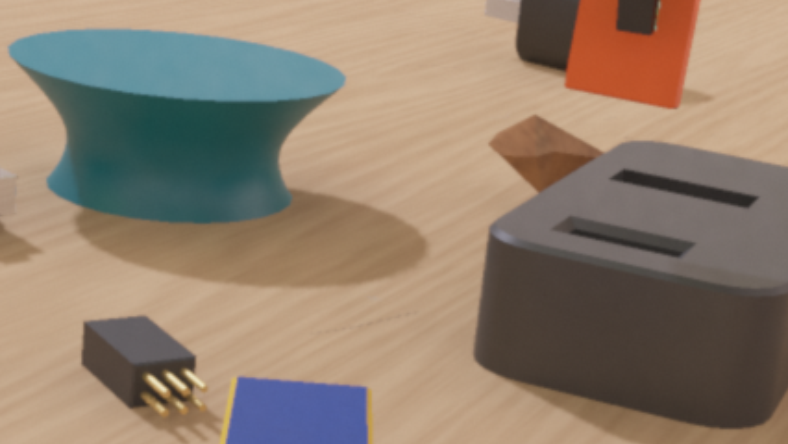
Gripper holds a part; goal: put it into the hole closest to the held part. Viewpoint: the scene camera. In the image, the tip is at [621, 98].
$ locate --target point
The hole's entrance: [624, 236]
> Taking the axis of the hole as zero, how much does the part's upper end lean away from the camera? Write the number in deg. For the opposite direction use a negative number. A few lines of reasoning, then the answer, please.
Tip at [621, 98]
10 mm back along its center line: [635, 30]
If it were straight, that would be at [631, 30]
The difference has a component of 1.6 px away from the camera
At about 1.04 px/mm, that's 1.6 / 1.04 = 1.5 mm
Its upper end leans asin(1.5 / 10) = 9° that way, so its tip points towards the camera
=> 9
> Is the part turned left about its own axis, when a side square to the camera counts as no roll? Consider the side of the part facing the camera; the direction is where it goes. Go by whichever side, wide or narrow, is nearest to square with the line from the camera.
Yes
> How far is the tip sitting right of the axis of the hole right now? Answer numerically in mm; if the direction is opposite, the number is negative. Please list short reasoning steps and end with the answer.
Tip at [621, 98], hole at [624, 236]
Gap along the axis ≈ 19.5 mm
Pushed straight in, it lands at [602, 227]
Its miss has a component of 22.2 px left
Scale that way ≈ 6.82 px/mm
Offset = 22.2 / 6.82 = 3.3 mm
=> -3.3
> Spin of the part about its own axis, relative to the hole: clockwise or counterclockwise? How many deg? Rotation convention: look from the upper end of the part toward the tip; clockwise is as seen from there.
Counterclockwise, 6 deg
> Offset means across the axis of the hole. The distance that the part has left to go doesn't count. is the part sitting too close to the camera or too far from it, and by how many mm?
too far from the camera, 3.0 mm
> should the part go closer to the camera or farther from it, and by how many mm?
closer to the camera, 3.0 mm
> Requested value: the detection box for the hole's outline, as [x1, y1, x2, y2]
[561, 219, 685, 254]
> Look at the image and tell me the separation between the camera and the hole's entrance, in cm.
24.2 cm
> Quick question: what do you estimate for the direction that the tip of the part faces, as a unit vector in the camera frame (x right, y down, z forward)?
[-0.19, 0.98, 0.10]
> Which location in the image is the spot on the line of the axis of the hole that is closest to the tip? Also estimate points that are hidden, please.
[643, 106]
